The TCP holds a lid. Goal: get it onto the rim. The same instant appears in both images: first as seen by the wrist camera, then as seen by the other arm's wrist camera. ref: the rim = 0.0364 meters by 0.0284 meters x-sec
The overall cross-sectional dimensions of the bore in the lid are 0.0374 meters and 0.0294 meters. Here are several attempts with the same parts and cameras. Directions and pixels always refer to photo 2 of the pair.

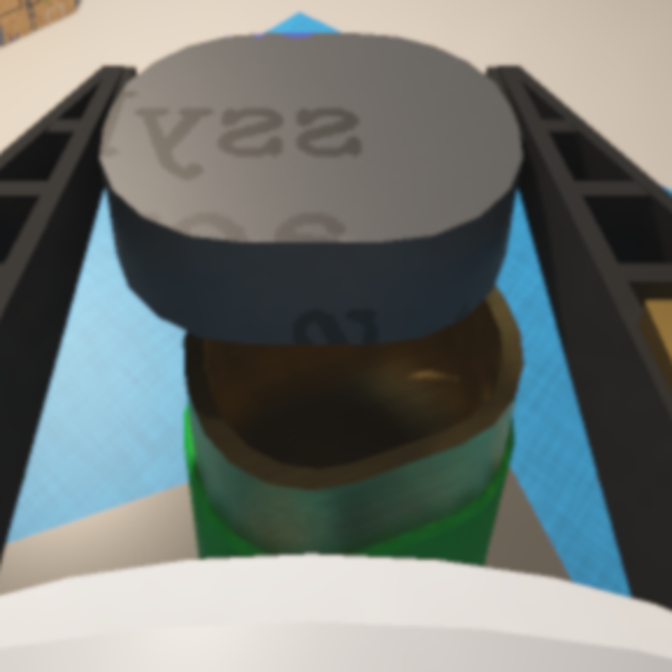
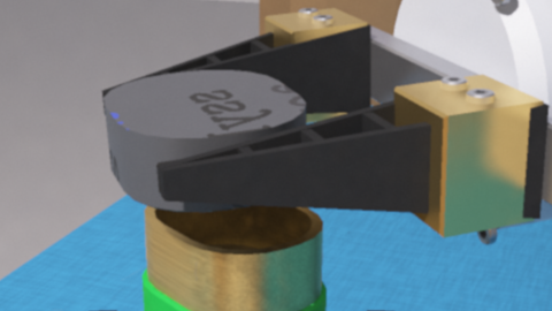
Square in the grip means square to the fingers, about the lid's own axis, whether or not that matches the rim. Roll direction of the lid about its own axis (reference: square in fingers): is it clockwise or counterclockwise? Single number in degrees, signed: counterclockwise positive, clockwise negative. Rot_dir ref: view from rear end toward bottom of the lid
0
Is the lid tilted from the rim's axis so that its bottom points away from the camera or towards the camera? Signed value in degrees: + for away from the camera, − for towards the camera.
1
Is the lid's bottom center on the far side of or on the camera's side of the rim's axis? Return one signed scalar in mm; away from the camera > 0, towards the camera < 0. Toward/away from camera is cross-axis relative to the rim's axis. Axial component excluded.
-6.2
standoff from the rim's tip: 11.9 mm

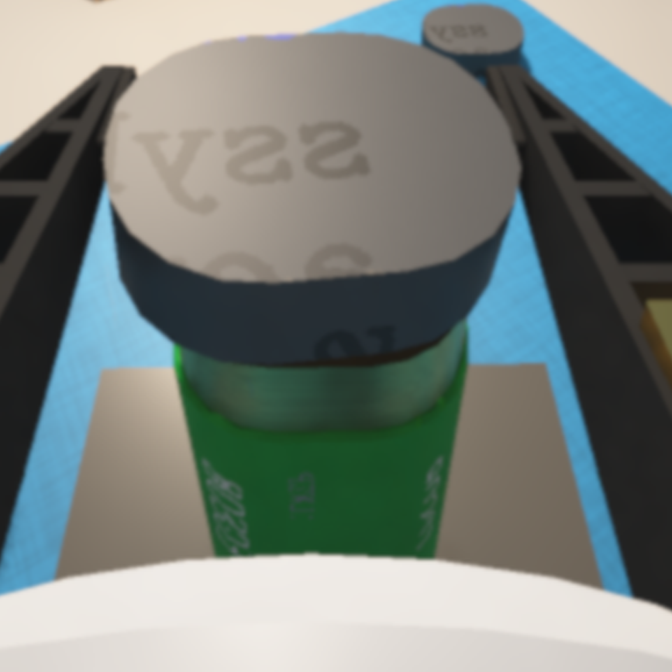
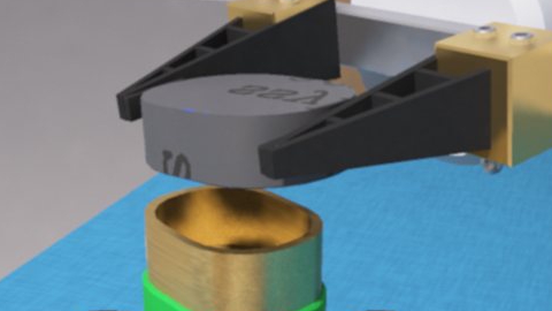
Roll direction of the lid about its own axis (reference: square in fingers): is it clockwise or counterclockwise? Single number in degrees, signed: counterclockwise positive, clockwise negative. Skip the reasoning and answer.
8
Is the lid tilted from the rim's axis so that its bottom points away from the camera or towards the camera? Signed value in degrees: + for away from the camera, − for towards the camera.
-4
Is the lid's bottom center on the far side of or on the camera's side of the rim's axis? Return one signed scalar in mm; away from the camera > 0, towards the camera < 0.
1.0
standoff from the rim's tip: 11.0 mm

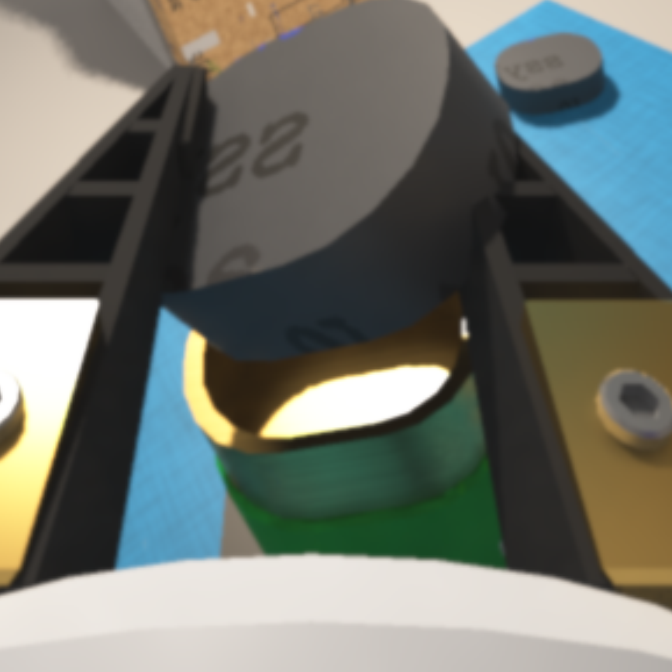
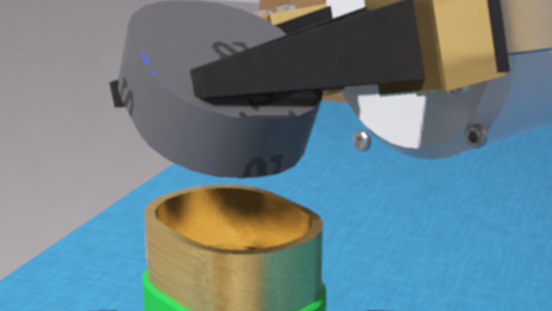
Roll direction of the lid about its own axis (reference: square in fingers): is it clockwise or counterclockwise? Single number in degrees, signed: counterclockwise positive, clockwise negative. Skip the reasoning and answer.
-13
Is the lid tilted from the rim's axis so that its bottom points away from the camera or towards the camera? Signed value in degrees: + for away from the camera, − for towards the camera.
16
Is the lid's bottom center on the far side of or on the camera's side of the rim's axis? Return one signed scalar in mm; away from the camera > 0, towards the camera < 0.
5.6
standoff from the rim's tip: 18.8 mm

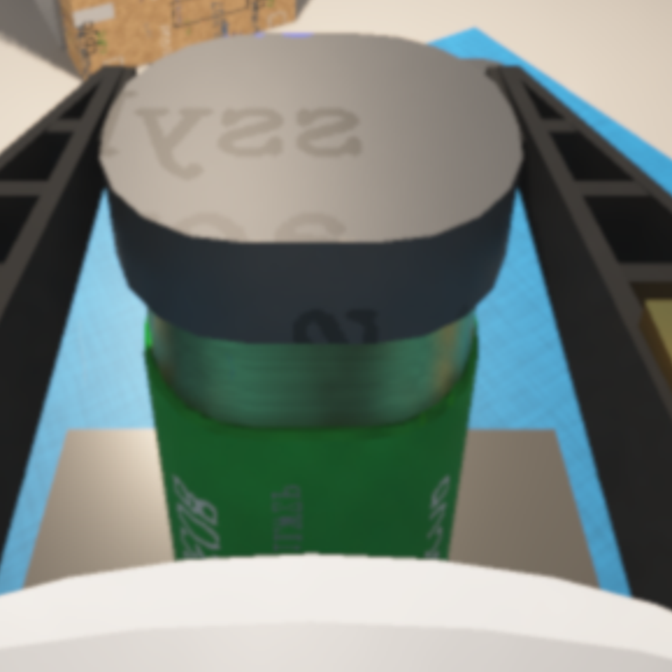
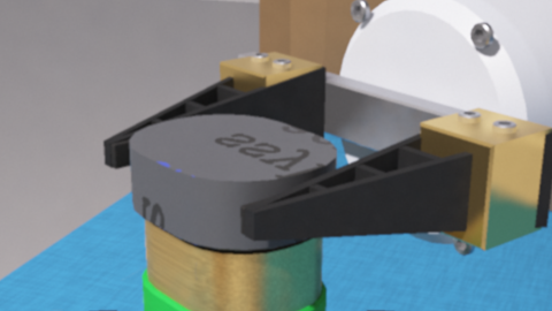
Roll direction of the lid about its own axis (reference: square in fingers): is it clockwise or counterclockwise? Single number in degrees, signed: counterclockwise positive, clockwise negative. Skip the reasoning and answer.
0
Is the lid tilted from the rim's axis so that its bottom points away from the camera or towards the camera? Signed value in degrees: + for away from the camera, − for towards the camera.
0
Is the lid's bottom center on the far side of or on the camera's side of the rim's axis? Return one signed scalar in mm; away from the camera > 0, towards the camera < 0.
0.0
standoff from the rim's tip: 1.6 mm
